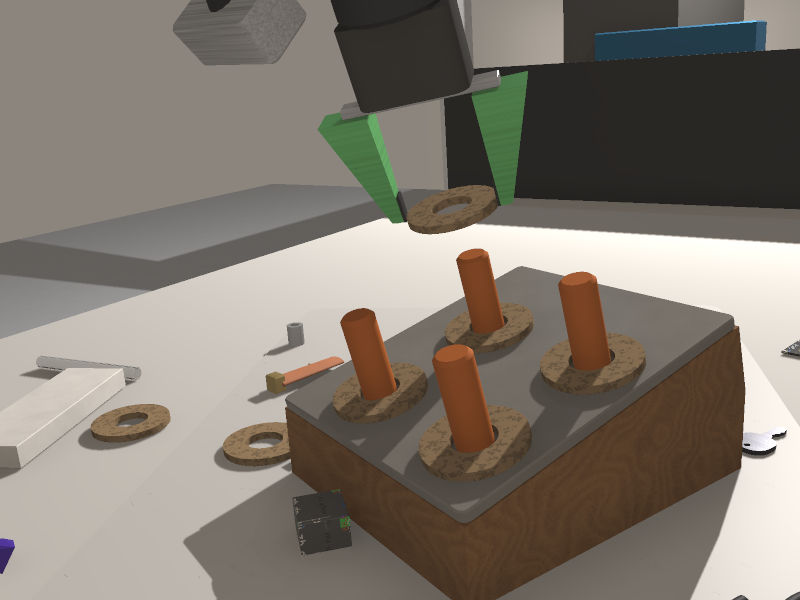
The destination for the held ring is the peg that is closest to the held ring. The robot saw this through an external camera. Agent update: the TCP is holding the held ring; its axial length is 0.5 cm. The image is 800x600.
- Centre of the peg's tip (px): (471, 253)
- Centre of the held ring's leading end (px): (453, 212)
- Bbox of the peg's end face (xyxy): [458, 248, 484, 259]
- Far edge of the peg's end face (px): (470, 249)
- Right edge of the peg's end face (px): (484, 250)
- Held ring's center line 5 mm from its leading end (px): (451, 205)
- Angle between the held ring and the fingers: 7°
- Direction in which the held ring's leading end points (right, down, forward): [0.28, 0.86, 0.43]
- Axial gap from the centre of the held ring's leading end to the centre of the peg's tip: 25.7 mm
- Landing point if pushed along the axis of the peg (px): (463, 252)
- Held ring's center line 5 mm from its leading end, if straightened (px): (451, 205)
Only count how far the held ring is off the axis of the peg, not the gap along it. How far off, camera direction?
6.4 mm too far from the camera.
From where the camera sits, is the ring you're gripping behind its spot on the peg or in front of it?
Behind
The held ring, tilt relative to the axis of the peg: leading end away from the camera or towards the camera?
Away
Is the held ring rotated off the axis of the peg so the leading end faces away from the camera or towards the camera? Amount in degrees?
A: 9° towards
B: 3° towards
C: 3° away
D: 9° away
C
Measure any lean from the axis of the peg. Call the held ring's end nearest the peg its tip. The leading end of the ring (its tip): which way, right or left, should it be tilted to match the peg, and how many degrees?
Left, 2°
